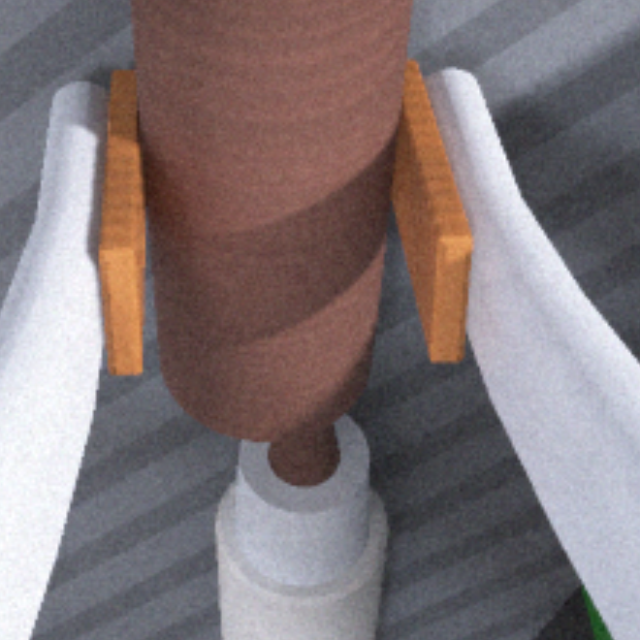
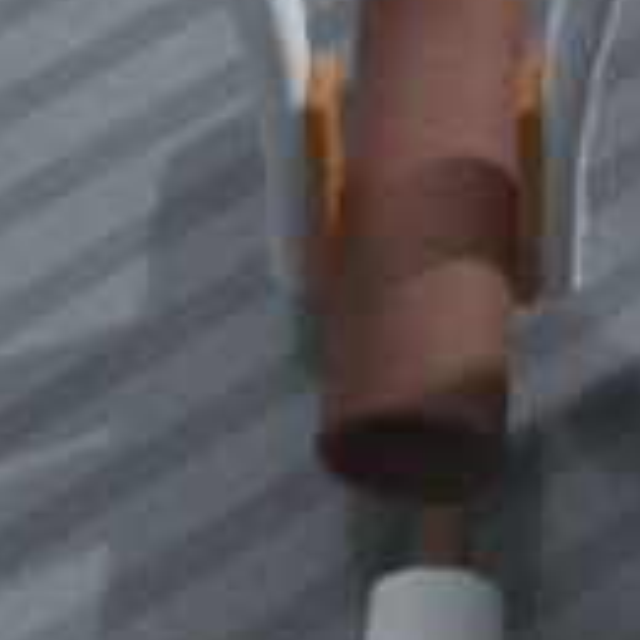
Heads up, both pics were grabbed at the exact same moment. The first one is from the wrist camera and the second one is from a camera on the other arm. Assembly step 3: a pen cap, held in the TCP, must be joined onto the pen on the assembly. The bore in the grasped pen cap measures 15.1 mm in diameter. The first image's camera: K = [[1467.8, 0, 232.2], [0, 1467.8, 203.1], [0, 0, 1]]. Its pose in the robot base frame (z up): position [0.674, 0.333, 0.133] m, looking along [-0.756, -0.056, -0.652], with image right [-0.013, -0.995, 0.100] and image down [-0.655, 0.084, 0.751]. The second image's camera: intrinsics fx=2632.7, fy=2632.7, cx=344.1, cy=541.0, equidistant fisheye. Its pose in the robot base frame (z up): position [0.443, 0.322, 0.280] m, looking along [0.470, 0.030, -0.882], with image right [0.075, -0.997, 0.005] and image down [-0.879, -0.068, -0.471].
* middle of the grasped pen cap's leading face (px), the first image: [265, 351]
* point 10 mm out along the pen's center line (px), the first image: [307, 339]
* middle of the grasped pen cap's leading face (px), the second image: [410, 457]
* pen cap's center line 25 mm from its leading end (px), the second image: [426, 244]

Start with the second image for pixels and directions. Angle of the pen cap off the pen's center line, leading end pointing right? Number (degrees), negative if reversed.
-1

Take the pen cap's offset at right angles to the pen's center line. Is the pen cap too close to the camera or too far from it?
Too far

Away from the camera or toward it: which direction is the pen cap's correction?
Toward the camera.
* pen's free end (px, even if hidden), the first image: [305, 404]

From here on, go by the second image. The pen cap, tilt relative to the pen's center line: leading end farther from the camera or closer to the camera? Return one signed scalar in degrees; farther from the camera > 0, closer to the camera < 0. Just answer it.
0
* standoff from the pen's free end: 7 mm
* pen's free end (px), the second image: [442, 517]
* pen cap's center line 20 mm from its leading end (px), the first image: [267, 200]
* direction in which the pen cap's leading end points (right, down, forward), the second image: [-0.08, 0.88, -0.47]
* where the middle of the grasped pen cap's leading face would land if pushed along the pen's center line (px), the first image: [265, 396]
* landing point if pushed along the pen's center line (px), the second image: [406, 520]
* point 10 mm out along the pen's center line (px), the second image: [447, 426]
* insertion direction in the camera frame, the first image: [0.02, 0.65, 0.76]
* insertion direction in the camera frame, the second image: [-0.07, 0.88, -0.47]

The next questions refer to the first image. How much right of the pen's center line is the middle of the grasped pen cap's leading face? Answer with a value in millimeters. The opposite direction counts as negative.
-4

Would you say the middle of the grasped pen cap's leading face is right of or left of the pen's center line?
left
